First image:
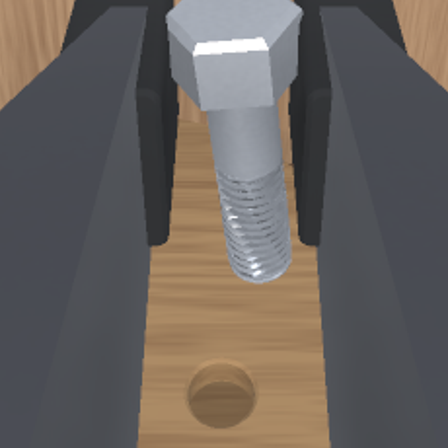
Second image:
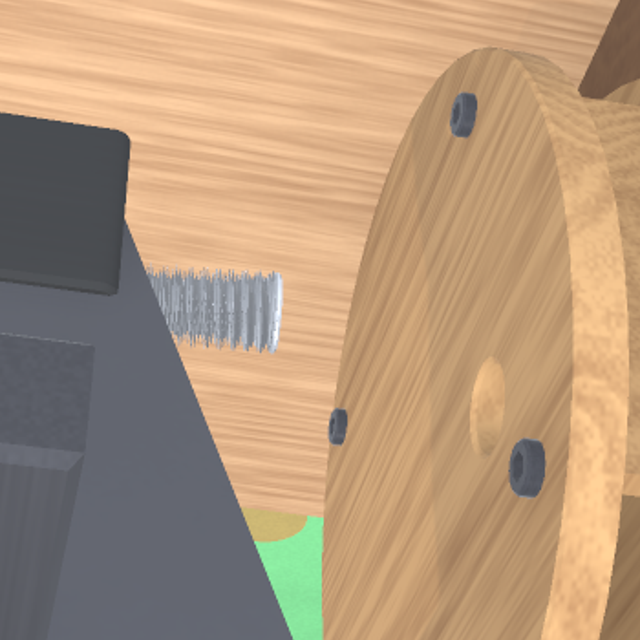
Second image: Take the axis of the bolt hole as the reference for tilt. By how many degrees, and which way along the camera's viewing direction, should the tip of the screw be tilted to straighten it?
5° away from the camera
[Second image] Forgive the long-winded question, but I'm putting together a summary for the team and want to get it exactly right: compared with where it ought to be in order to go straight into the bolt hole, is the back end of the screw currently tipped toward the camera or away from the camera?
Away
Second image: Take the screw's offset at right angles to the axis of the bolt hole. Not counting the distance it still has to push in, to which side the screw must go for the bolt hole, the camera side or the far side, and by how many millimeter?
To the far side, 1.0 mm.
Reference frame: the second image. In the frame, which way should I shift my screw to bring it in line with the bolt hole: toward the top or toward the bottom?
bottom
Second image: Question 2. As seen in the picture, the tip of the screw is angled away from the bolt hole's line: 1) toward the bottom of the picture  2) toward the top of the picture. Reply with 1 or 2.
2
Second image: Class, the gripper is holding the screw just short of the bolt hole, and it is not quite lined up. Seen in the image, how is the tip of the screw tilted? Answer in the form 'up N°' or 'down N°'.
up 3°
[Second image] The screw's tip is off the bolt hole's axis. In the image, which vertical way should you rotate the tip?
Down
